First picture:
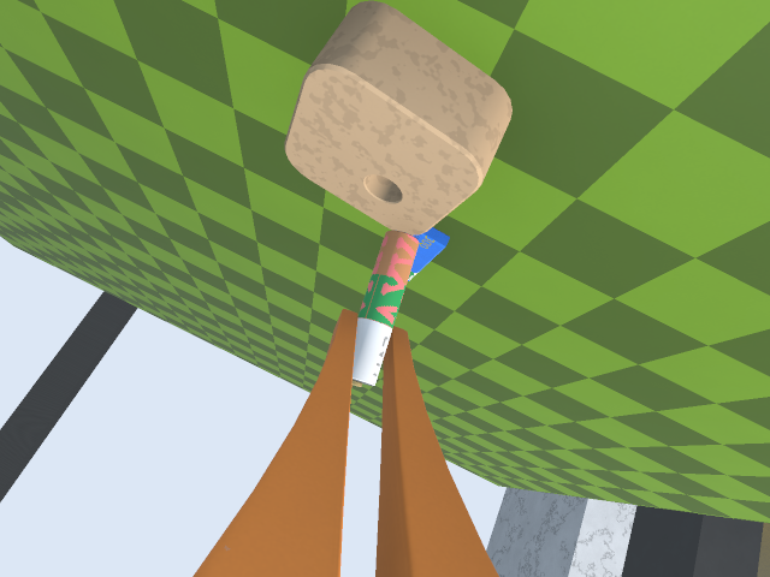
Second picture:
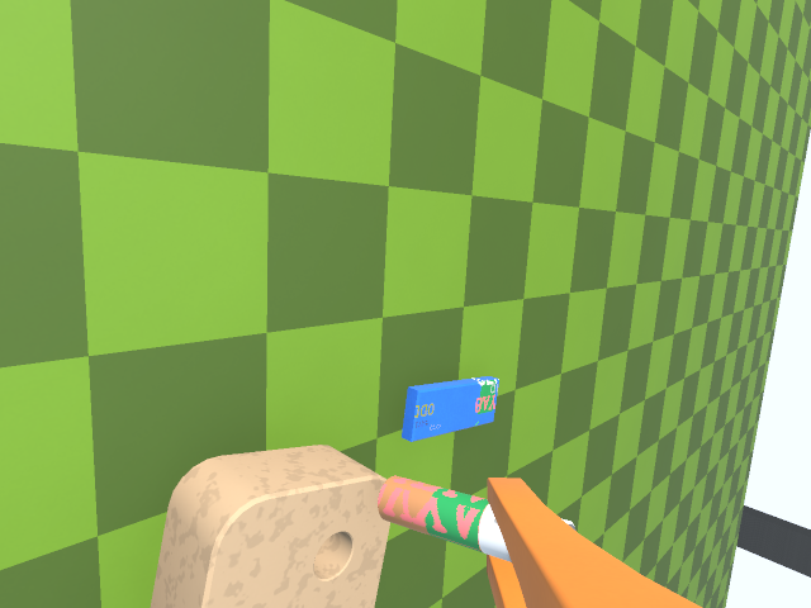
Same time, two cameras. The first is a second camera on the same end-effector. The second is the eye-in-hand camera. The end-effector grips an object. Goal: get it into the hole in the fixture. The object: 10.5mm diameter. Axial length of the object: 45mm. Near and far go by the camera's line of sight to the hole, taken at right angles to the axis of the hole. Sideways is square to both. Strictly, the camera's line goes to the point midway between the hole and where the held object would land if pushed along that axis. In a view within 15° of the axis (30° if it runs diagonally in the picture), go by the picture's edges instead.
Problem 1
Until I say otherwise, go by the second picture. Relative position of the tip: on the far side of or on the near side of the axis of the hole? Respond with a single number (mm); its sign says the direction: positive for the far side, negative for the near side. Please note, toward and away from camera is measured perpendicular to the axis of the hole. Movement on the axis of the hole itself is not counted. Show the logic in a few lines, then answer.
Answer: The second picture: tip at (390, 497), hole at (334, 556)
The first picture: tip at (402, 237), hole at (382, 189)
Let g be the gap along the axis, d the offset away from the second picture's camera, and s the offset downward in the second picture
s ≈ -17.7 mm
In the second picture it looks 2.9 mm out along the axis: 0.77 g + 0.64 d + 0.06 s = 2.9
In the first picture it looks 11.9 mm across the axis (right is positive): -0.63 d - 0.78 s = 11.9
Solving: g = 2.6 mm, d = 3.0 mm
Answer: +3.0
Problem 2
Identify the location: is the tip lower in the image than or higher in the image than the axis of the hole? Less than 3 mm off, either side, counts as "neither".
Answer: higher
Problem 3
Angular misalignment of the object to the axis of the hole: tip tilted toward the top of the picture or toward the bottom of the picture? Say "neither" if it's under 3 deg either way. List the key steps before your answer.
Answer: Tip at (390, 497)
20 mm back along its center line: (460, 518)
If it were straight, that would be at (453, 536)
The difference has a component of 19.3 px toward the top of the picture
At about 4.78 px/mm, that's 19.3 / 4.78 = 4.0 mm
Its back end leans asin(4.0 / 20) = 12° that way, so its tip points toward the bottom of the picture
Answer: down
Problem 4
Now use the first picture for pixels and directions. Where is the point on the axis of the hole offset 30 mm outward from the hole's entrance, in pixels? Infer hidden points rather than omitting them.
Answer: (333, 281)
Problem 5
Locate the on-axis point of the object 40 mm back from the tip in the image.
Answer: (361, 367)
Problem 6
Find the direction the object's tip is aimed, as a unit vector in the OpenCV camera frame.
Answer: [0.30, -0.93, 0.23]
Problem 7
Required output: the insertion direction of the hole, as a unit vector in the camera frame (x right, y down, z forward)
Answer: [0.41, -0.83, 0.37]
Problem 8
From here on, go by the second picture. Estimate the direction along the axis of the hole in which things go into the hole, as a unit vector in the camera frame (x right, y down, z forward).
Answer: [-0.70, -0.16, 0.70]
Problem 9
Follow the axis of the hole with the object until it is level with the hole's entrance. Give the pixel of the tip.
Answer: (383, 493)
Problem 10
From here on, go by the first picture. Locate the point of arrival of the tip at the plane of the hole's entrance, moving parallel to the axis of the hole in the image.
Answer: (406, 230)
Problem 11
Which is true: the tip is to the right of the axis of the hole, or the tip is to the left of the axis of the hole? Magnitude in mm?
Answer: right, 11.2 mm
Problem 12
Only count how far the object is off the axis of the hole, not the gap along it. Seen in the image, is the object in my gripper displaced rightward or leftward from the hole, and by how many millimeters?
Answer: Rightward, 11.2 mm
